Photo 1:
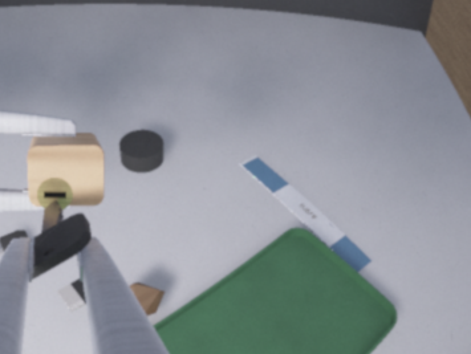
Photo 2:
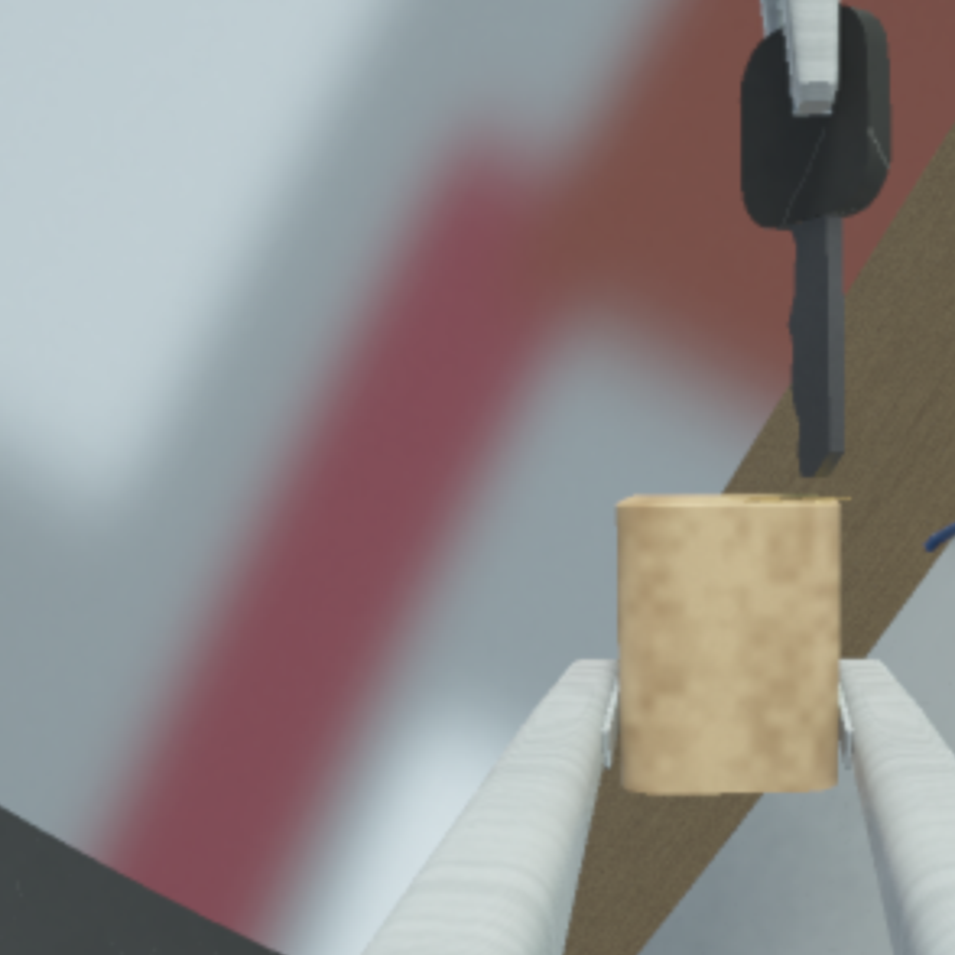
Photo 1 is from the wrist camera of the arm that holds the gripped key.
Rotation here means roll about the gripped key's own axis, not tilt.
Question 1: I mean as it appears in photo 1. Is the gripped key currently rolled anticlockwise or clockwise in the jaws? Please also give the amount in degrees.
anticlockwise, 32°

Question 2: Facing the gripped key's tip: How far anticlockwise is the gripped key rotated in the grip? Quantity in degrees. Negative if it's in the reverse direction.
-32
